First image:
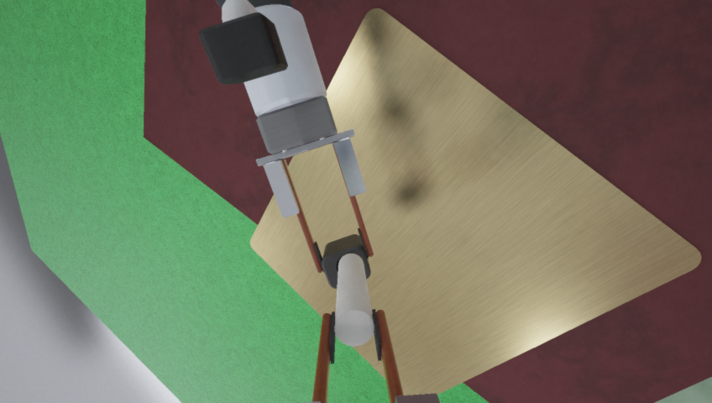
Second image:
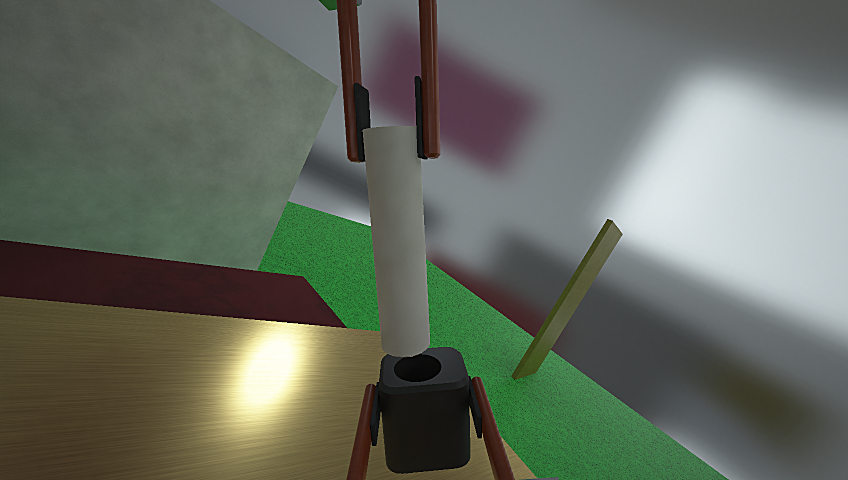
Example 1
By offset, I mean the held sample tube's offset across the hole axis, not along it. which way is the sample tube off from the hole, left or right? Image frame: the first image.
right
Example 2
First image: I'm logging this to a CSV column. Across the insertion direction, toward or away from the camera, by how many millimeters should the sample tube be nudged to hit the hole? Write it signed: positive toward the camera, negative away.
-7.8
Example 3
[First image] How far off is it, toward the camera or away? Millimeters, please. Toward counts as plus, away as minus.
+7.8 mm
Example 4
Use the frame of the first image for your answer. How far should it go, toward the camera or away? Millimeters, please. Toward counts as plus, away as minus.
-7.8 mm
